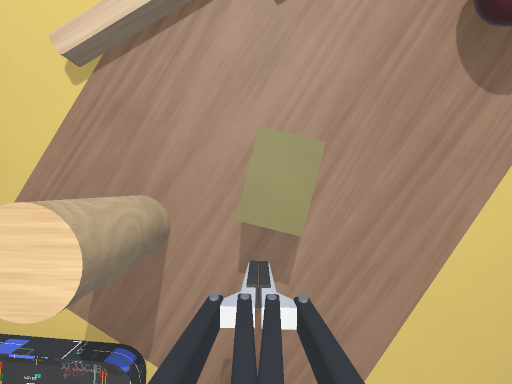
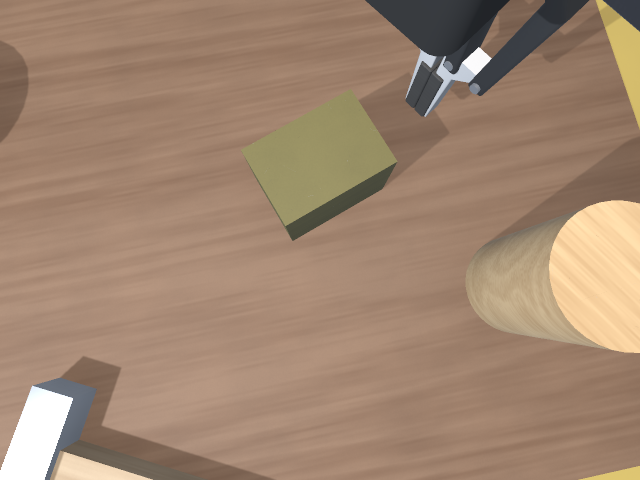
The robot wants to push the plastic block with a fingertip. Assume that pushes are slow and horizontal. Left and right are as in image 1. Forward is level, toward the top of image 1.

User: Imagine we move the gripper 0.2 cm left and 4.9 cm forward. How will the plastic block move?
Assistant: It slides, and turns clockwise by about 10° (seen from above).

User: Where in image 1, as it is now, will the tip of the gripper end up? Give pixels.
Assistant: [256, 204]

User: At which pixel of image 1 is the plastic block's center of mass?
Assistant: [277, 182]
